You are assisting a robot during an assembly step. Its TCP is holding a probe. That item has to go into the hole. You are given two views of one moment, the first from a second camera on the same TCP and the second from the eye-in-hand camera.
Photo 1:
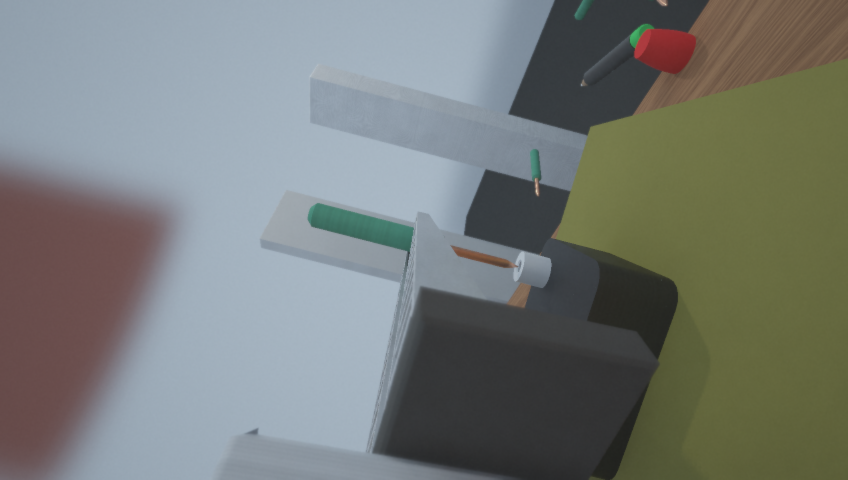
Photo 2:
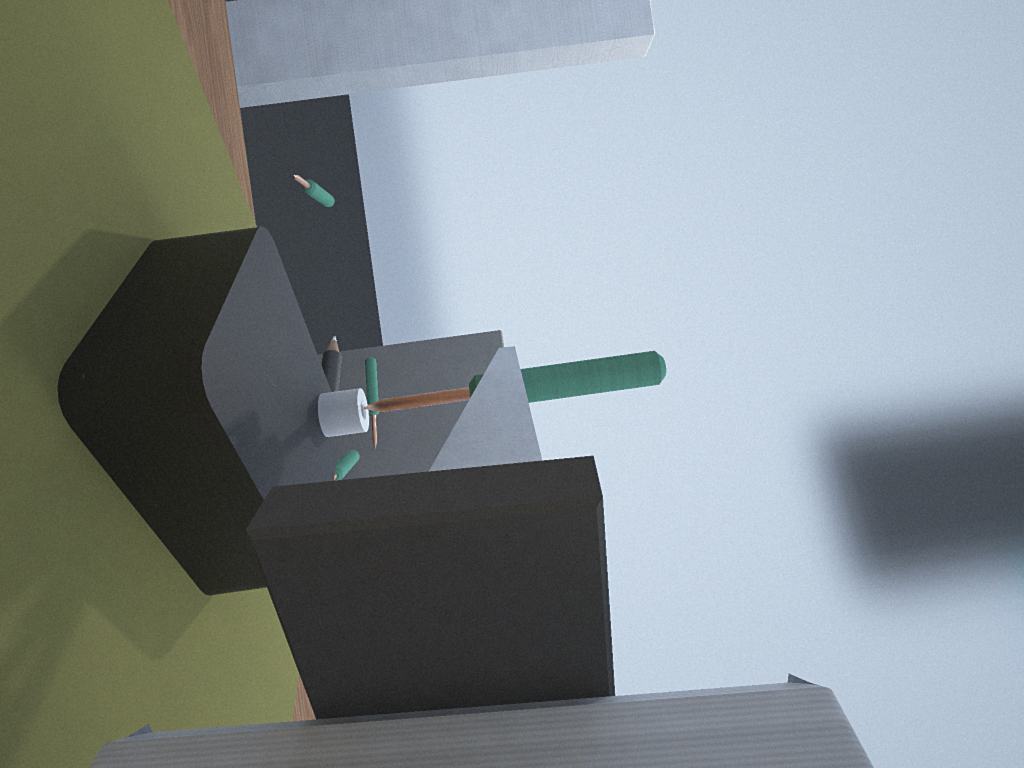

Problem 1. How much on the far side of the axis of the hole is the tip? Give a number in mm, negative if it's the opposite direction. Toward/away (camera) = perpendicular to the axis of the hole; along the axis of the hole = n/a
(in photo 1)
0.4
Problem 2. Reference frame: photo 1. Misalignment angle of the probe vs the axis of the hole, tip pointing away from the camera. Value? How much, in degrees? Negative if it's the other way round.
-0.2
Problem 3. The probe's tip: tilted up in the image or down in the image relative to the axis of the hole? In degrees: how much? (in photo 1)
Down, 0.1 degrees
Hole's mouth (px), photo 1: x=518, y=266
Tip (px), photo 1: x=518, y=266
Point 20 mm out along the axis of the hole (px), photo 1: x=470, y=253
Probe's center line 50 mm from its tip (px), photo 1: x=396, y=235
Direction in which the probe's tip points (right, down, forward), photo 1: [0.97, 0.25, 0.03]
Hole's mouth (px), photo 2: x=363, y=410
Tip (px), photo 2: x=363, y=408
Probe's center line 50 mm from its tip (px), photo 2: x=540, y=383
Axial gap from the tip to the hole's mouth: 0.2 mm
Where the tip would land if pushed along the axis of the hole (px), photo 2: x=363, y=408
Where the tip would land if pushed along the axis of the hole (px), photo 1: x=518, y=267
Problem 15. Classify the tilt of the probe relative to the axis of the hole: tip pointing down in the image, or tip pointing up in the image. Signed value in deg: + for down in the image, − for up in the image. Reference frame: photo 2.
0.1
